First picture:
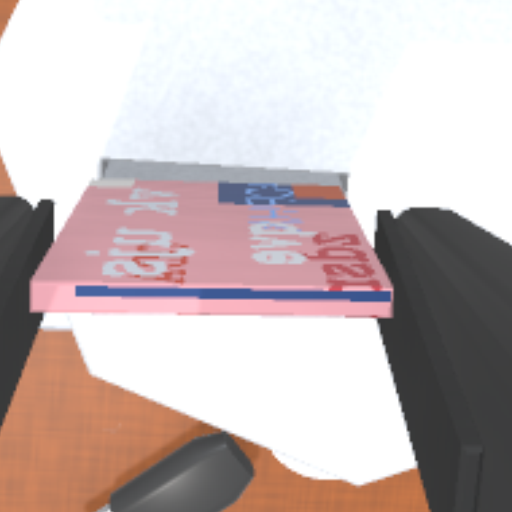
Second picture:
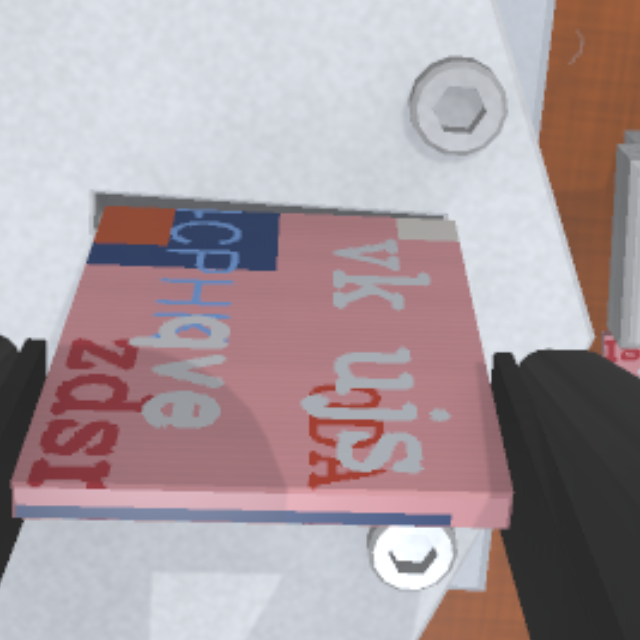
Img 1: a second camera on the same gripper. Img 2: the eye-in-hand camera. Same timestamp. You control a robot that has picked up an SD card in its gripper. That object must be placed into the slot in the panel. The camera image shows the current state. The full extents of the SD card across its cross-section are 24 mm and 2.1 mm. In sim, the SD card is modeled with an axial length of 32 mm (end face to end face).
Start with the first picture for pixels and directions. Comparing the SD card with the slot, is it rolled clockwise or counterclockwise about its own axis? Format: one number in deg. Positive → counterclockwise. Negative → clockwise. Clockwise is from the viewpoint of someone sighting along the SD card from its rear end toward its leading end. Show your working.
Across its leading end, its midline runs from (91, 188) to (338, 195)
Matched to the slot, that would run from (92, 185) to (338, 199)
So it's rolled about 2° counterclockwise
So: 2

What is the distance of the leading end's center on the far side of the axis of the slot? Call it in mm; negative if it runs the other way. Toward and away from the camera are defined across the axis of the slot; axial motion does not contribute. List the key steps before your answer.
The first picture: leading end at (216, 192), slot at (225, 180)
The second picture: leading end at (281, 225), slot at (270, 223)
Let g be the gap along the axis, d the offset away from the first picture's camera, and s the offset to the right in the first picture
s ≈ -0.8 mm
In the first picture it looks 1.1 mm out along the axis: 0.33 g + 0.94 d + 0.01 s = 1.1
In the second picture it looks 0.1 mm out along the axis: 0.31 g - 0.95 d + 0.03 s = 0.1
Solving: g = 1.9 mm, d = 0.5 mm
So: 0.5

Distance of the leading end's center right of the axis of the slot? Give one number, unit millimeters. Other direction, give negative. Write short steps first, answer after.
Leading end at (216, 192), slot at (225, 180)
Gap along the axis ≈ 1.9 mm
Pushed straight in, it lands at (217, 185)
Its miss has a component of 8.2 px left
Scale that way ≈ 10.09 px/mm
Offset = 8.2 / 10.09 = 0.8 mm
So: -0.8

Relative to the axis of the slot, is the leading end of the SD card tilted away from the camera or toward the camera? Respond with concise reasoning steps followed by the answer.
If it were straight, the SD card would be seen about 20° from end-on
It's seen about 13° from end-on
Its rear end leans 20 - 13 = 7° toward the camera, so its leading end points away from the camera
So: Away

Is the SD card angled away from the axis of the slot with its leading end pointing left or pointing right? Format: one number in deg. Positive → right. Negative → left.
0
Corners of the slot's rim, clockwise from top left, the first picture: (100, 160), (348, 175), (346, 200), (99, 186)
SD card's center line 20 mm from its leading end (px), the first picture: (215, 249)
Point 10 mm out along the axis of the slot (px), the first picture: (224, 218)
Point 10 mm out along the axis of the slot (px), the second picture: (267, 272)
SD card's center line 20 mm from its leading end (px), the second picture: (272, 377)
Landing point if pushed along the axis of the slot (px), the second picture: (281, 217)
